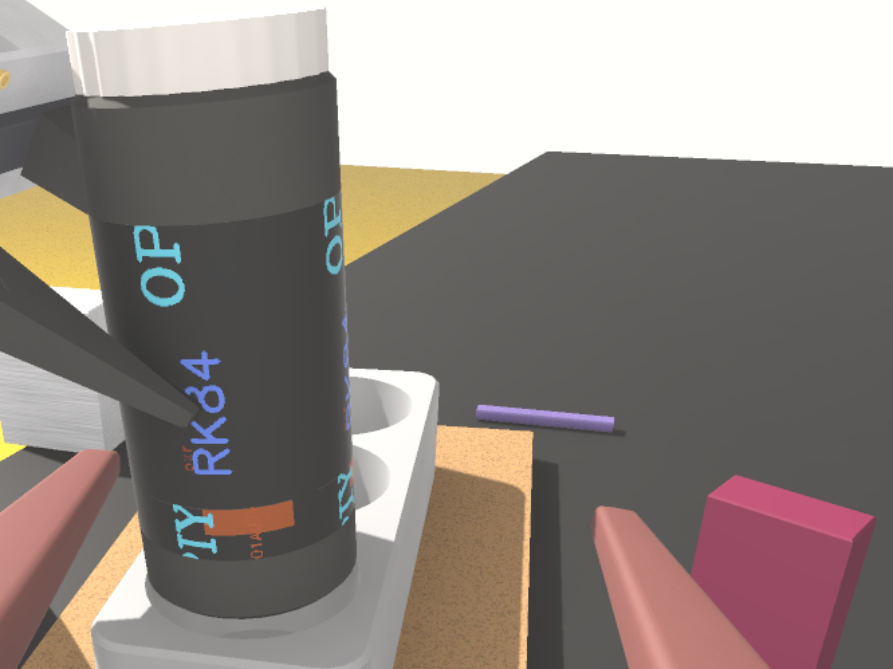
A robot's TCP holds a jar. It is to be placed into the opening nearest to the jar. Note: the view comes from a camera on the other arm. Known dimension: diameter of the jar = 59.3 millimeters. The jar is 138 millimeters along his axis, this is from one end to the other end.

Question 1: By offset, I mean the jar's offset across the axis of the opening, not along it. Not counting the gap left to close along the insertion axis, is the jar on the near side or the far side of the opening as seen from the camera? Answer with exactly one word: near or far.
far
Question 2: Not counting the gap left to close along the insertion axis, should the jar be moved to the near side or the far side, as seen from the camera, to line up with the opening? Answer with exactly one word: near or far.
near
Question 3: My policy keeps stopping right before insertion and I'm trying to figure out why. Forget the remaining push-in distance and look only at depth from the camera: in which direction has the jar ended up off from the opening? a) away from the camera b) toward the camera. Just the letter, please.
a
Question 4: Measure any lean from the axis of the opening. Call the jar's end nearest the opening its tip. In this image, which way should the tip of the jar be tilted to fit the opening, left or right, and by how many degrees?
Left, 3 degrees
